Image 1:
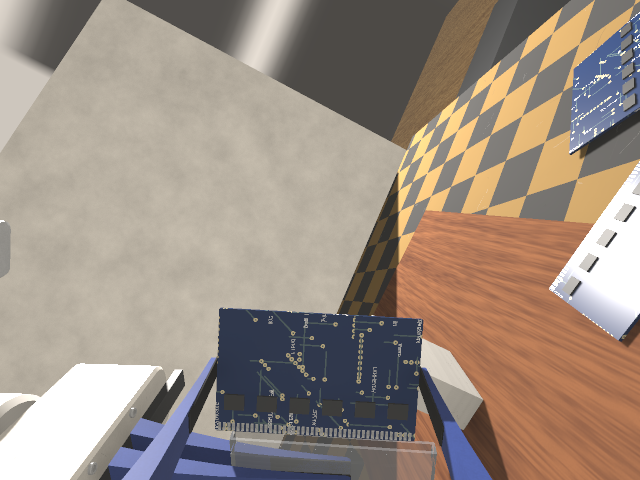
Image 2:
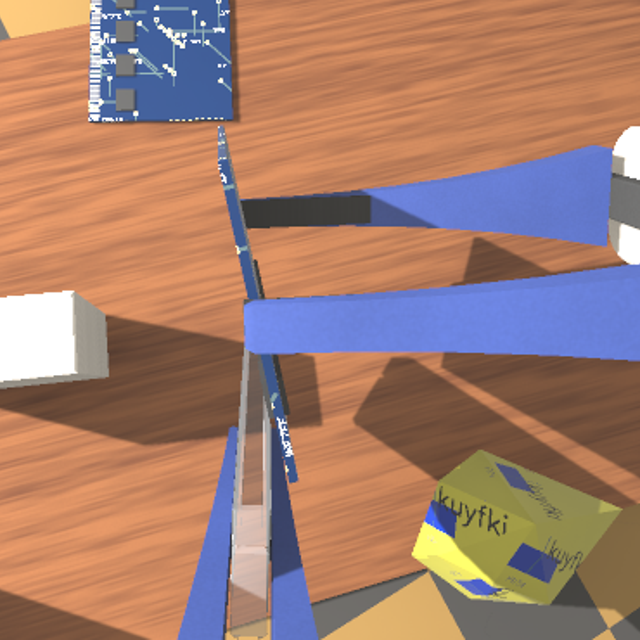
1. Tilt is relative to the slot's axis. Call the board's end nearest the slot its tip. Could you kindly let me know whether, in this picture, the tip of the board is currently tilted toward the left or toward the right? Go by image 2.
The tip is tilted toward the right.

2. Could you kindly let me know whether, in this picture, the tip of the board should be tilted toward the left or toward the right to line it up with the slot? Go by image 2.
The tip should be tilted toward the left.

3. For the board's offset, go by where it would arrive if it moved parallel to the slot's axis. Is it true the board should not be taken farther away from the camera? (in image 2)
No

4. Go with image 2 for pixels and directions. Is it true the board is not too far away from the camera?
Yes

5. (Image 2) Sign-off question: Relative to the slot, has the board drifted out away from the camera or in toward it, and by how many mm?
In toward the camera, 7 mm

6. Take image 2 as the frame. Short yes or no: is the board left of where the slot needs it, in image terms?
No

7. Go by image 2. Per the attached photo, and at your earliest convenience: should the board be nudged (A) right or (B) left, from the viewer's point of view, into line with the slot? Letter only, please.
B

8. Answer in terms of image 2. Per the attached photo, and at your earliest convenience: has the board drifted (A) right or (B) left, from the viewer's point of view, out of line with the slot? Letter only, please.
A

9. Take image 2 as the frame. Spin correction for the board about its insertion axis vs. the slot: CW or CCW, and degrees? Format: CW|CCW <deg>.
CW 4

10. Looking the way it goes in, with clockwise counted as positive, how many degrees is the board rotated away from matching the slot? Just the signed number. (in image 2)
-4

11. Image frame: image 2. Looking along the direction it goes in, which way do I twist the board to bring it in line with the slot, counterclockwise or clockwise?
Twist it 4° clockwise.

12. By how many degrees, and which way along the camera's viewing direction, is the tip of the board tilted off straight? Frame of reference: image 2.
2° toward the camera
